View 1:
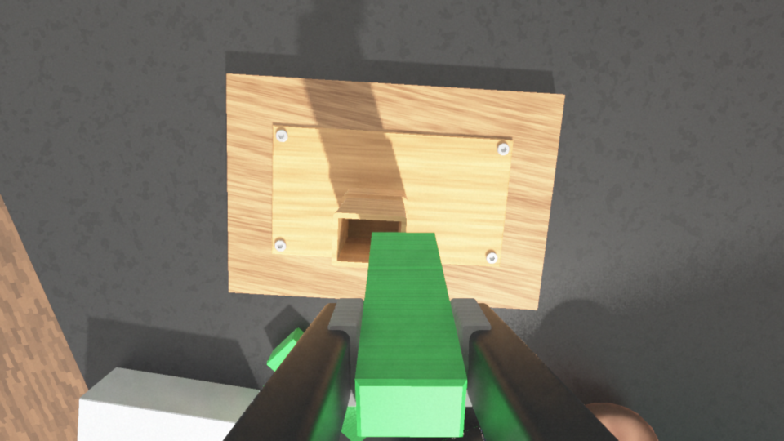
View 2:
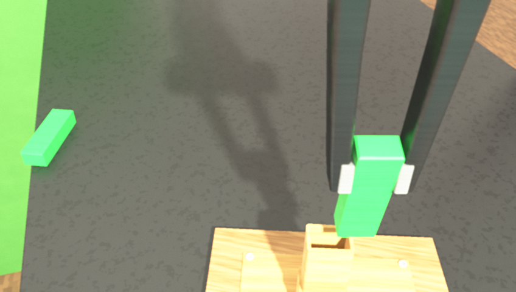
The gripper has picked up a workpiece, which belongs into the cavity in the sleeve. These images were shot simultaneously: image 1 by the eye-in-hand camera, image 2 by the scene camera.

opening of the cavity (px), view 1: (368, 241)

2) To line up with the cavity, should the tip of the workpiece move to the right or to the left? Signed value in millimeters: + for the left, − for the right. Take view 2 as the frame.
13.2

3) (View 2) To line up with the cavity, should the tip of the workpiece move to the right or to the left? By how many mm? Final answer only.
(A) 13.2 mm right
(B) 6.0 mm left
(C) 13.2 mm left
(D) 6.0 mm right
C
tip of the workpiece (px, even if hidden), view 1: (403, 250)

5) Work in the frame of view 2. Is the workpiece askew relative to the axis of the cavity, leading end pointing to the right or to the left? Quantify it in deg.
left, 3°
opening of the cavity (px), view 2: (329, 237)
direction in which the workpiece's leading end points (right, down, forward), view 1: [0.00, -0.37, 0.93]
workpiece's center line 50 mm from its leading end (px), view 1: (406, 331)
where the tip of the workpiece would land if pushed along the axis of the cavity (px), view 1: (402, 243)
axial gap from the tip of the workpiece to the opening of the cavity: 11.3 mm
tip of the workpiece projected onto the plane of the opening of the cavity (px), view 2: (351, 238)
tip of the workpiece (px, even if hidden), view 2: (353, 226)
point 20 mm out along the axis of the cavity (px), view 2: (333, 216)

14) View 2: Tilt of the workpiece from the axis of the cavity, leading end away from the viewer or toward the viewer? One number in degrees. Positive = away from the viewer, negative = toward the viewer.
11

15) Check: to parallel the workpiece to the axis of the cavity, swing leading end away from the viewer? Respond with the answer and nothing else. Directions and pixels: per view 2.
no

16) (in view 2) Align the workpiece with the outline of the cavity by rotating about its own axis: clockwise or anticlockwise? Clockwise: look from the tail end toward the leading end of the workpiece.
clockwise

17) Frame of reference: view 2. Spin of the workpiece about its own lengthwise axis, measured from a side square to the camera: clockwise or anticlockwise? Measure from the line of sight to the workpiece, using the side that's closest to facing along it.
anticlockwise
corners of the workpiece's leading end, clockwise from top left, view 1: (374, 233), (431, 233), (430, 266), (375, 266)

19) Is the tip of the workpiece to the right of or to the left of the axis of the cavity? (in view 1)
right

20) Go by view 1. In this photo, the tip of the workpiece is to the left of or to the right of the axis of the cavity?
right
